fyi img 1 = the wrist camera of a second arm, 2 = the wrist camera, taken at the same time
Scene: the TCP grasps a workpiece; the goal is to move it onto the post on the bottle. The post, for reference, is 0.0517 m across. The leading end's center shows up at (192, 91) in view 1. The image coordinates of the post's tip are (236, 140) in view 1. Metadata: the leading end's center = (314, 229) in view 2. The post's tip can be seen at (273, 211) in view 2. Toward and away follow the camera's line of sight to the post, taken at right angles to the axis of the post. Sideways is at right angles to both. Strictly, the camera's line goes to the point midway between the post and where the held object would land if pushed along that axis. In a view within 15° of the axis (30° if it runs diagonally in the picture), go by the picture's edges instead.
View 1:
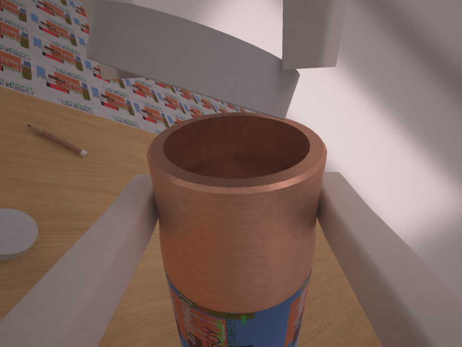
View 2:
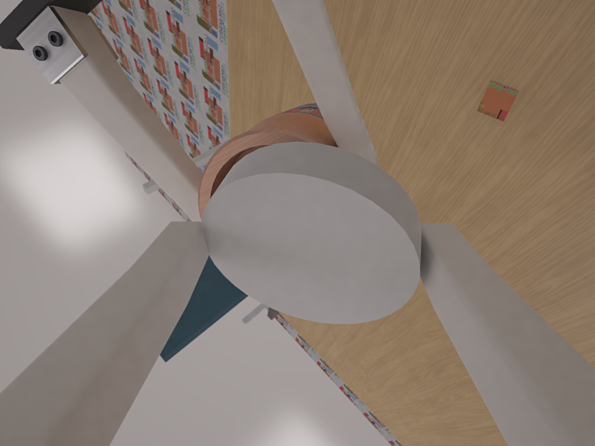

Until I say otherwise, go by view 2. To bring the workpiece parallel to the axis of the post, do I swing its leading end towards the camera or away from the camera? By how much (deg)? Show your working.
If it were straight, the workpiece would be seen about 23° from end-on
It's seen about 48° from end-on
Its rear end leans 48 - 23 = 25° away from the camera, so its leading end points towards the camera
Final answer: Away, 25°
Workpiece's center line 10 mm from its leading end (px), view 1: (201, 56)
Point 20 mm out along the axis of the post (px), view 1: (235, 68)
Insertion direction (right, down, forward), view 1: [0.02, 0.85, 0.52]
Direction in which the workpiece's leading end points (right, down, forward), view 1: [-0.29, 0.92, 0.25]
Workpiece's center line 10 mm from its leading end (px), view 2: (305, 256)
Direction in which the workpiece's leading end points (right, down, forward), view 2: [0.27, -0.69, 0.68]
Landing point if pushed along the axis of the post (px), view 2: (319, 214)
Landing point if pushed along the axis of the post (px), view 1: (196, 130)

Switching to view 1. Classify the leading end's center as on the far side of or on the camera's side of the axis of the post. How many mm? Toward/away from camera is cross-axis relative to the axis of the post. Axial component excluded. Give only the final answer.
Far side, 8.9 mm
